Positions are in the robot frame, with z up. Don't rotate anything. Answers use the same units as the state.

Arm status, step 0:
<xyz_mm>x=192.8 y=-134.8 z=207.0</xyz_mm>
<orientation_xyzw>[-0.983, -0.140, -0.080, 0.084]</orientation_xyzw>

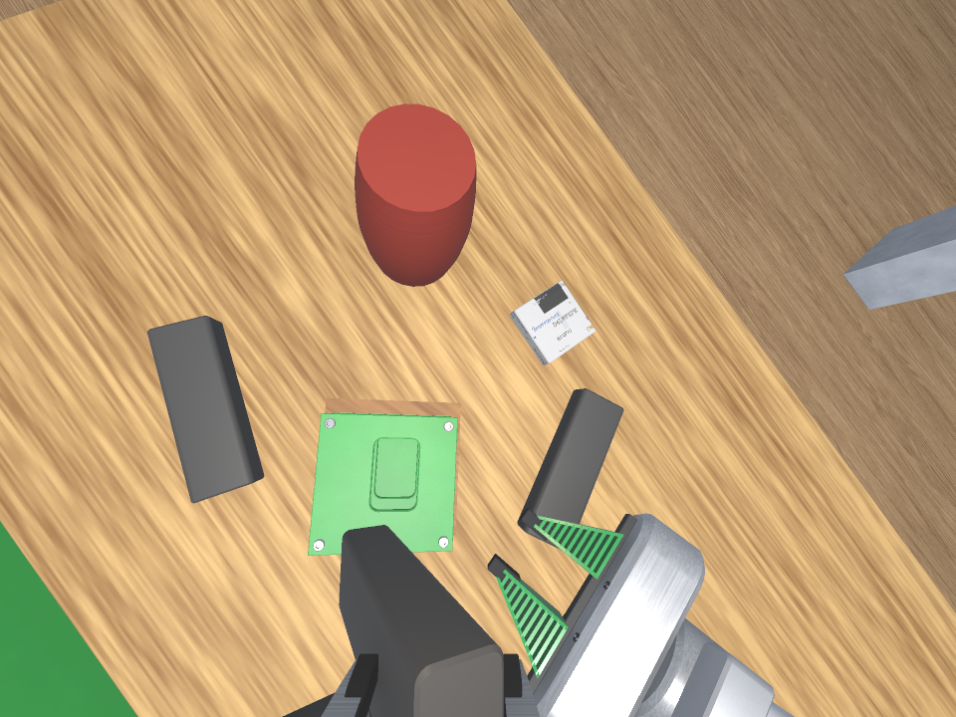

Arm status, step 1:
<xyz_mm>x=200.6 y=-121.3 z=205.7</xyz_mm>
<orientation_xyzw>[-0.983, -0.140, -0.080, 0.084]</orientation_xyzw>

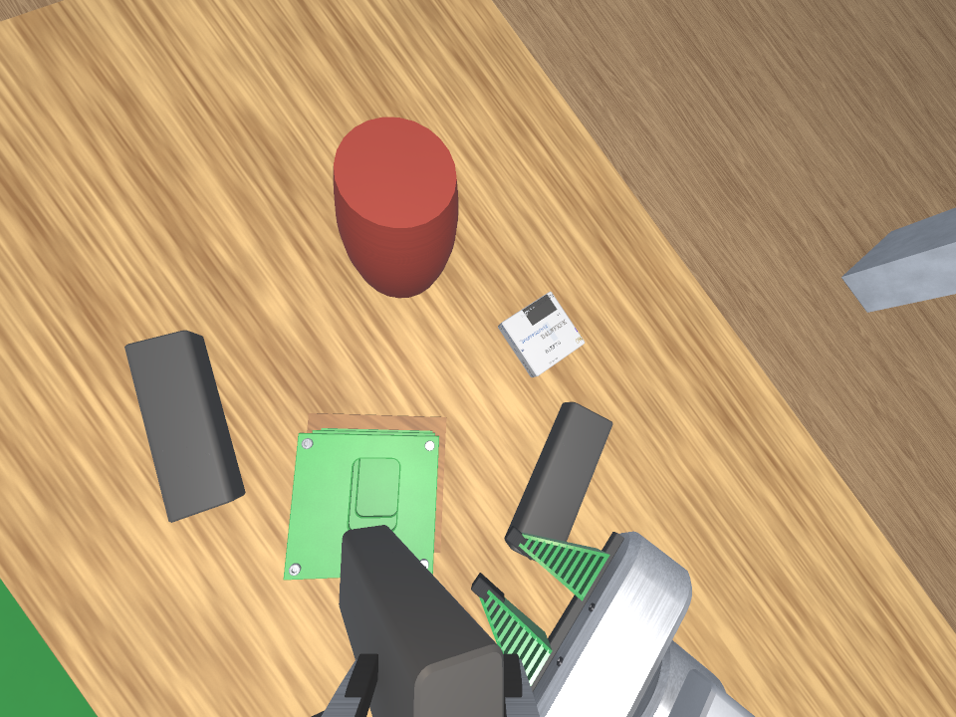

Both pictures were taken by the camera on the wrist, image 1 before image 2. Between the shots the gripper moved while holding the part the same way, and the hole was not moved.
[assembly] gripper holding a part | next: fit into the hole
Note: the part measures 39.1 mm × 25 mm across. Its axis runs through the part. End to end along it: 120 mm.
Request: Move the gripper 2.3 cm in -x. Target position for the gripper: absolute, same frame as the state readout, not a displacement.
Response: x=177.6 y=-121.3 z=205.7
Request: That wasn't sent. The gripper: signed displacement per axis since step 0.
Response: x=7.8 y=13.5 z=-1.3
